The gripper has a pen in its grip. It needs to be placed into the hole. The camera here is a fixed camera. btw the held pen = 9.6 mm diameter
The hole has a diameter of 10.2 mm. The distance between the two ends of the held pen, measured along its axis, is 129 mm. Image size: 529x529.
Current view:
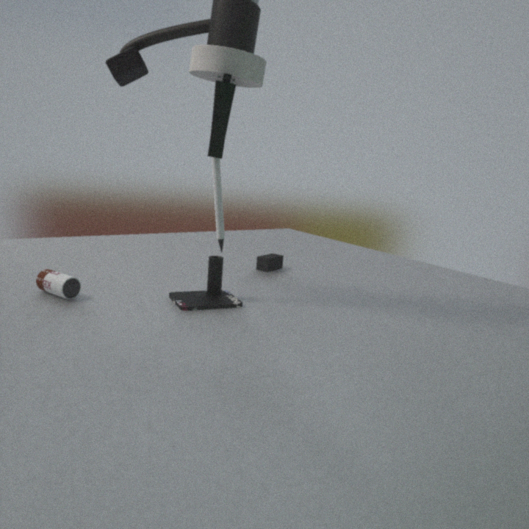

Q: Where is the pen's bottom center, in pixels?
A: x=221, y=252
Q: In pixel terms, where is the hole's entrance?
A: x=216, y=257
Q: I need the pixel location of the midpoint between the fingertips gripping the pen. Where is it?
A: x=214, y=157
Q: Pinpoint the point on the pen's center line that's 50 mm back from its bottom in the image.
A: x=219, y=212
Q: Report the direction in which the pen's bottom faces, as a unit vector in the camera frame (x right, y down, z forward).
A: [0.04, 0.97, 0.24]
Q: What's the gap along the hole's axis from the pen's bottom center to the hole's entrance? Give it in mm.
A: 5.2 mm
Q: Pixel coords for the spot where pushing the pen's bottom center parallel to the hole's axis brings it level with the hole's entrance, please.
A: x=221, y=256
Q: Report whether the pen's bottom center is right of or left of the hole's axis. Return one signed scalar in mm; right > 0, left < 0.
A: 6.5
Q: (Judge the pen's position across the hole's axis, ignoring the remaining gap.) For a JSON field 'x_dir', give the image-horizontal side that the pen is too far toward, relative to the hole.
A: right
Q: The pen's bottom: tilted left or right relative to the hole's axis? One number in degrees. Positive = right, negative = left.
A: 7
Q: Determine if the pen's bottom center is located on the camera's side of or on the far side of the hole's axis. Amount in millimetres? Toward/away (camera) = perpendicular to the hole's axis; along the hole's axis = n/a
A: Hard to tell from this view: probably between 11.0 mm to the camera's side and 14.0 mm to the far side. I'd look again from closer, or from another side.
